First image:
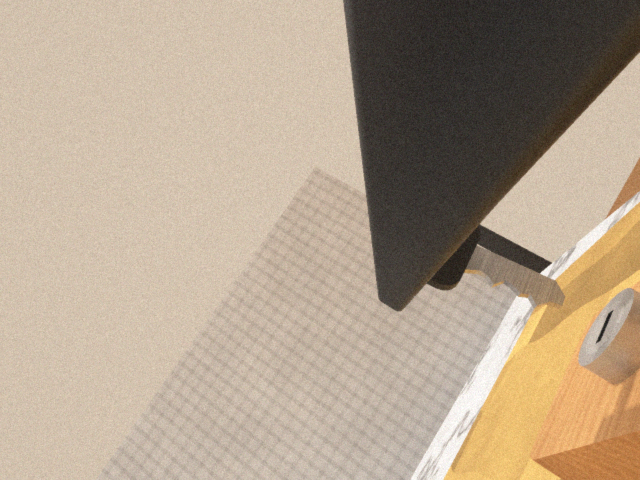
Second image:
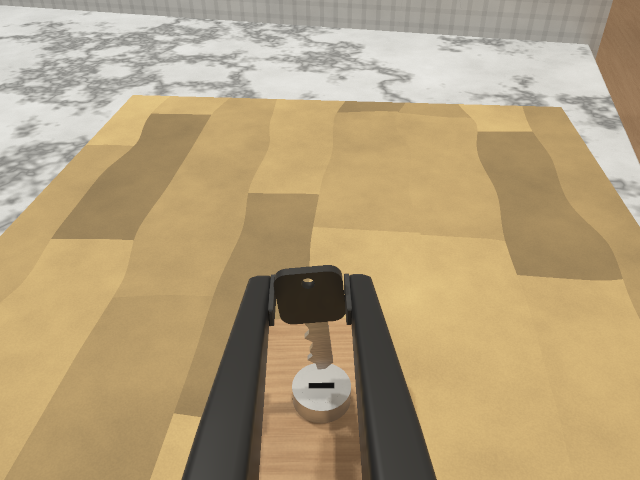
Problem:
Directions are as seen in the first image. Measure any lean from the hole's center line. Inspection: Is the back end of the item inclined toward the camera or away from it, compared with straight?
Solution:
The back end is inclined 2.8° toward the camera.
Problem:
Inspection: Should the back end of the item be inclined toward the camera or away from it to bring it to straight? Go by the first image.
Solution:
The back end should be inclined 2.8° away from the camera.
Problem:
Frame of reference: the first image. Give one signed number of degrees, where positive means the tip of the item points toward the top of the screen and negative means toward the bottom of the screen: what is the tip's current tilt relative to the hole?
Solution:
4.7
